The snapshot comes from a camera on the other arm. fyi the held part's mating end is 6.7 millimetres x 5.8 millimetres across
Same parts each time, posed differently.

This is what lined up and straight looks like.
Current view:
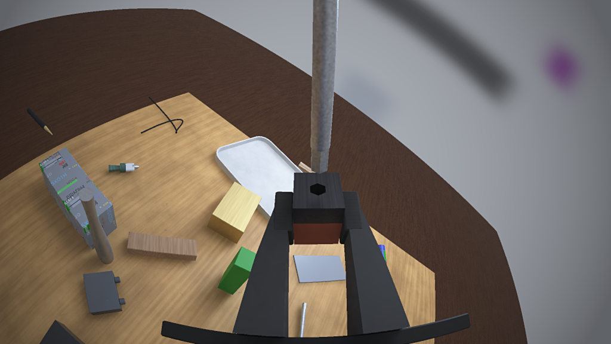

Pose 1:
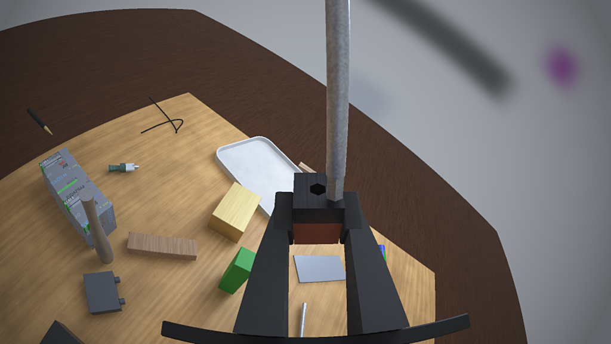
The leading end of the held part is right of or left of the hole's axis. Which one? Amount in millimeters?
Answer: right, 6.6 mm

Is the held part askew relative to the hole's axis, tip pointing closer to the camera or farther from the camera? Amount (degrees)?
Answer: closer, 7 deg

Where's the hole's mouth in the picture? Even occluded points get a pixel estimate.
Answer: (317, 189)

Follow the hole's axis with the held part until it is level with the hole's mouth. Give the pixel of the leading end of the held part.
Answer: (334, 200)

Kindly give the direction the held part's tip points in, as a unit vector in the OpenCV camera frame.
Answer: [0.04, 0.85, 0.53]

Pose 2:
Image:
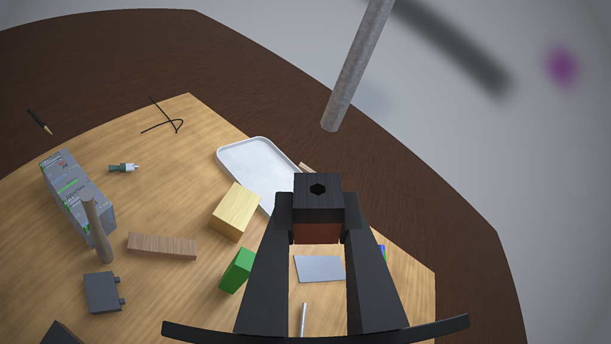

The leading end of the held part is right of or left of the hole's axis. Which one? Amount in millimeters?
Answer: right, 2.3 mm

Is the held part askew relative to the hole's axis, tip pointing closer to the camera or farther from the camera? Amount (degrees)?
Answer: closer, 3 deg

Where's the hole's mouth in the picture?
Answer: (317, 189)

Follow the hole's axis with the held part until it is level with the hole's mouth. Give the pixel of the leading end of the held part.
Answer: (324, 184)

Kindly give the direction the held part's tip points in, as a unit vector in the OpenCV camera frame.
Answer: [-0.31, 0.75, 0.58]

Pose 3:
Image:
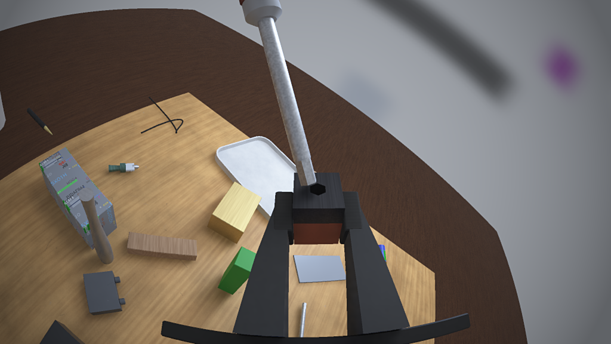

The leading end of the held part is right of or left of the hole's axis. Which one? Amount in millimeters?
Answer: left, 3.5 mm

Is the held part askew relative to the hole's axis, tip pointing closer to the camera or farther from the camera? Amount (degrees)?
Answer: closer, 30 deg

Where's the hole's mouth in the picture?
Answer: (317, 189)

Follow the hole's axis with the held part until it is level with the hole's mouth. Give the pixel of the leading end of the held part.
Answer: (308, 189)

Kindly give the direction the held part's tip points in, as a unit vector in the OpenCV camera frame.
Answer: [0.26, 0.96, 0.14]
